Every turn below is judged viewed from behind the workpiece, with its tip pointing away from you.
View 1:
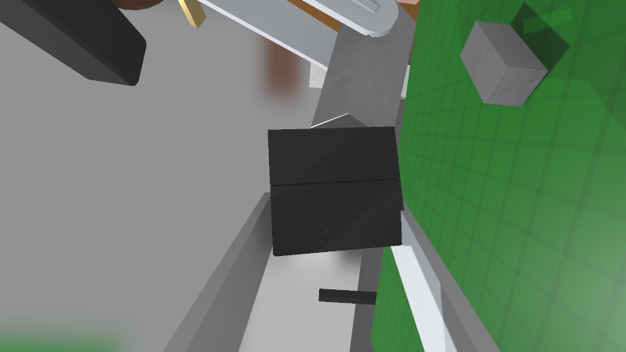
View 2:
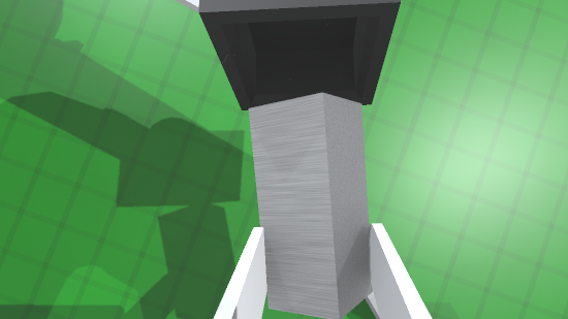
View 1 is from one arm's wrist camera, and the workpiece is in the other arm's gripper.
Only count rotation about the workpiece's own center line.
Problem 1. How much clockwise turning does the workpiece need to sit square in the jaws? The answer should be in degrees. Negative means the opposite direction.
31
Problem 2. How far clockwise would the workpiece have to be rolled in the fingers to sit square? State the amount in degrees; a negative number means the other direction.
31
